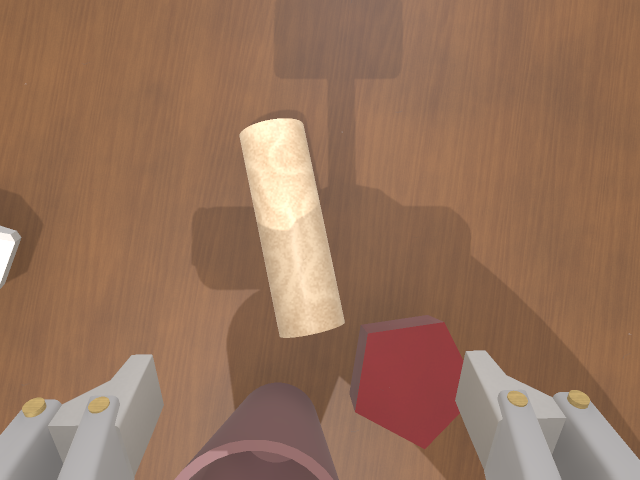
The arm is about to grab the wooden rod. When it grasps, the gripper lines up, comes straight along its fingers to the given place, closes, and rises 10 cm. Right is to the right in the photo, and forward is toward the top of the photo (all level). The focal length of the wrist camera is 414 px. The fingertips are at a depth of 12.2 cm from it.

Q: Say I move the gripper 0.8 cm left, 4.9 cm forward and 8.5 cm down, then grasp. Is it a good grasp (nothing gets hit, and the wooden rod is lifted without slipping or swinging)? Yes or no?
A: Yes

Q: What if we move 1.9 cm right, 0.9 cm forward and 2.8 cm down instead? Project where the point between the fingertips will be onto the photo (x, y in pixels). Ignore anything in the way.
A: [364, 331]

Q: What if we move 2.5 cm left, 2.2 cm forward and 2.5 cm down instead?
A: [241, 296]

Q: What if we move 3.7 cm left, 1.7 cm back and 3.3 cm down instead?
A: [209, 402]

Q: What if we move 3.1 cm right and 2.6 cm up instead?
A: [445, 409]

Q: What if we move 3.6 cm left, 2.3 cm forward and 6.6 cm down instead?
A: [232, 288]

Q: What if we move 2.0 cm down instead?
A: [310, 363]

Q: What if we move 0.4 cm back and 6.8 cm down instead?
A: [310, 345]

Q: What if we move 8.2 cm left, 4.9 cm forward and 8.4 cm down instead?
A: [147, 233]
